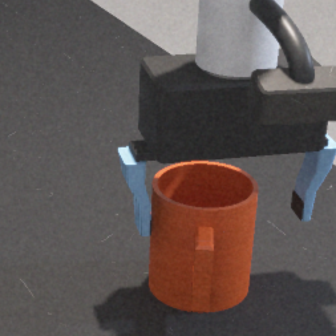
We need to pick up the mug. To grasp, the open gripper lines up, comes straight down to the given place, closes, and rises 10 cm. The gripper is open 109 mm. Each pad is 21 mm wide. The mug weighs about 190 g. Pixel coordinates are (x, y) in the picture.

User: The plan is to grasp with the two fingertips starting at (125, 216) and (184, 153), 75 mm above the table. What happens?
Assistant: It slips out as the fingers close.
